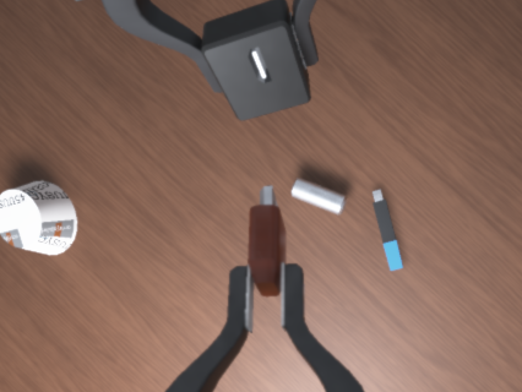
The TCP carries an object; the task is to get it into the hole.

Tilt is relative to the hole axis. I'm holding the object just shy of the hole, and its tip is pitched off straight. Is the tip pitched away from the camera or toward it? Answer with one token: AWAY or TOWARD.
TOWARD
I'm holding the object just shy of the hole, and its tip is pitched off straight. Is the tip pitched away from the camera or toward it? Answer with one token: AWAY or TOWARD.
TOWARD
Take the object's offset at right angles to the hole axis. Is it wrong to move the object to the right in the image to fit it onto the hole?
Yes
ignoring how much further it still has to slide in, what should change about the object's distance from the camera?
make it closer
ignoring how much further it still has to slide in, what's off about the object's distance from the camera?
it's too far
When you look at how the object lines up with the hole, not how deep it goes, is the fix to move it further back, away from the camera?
No
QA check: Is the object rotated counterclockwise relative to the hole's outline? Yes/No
No
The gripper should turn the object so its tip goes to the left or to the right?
So the tip goes to the left.
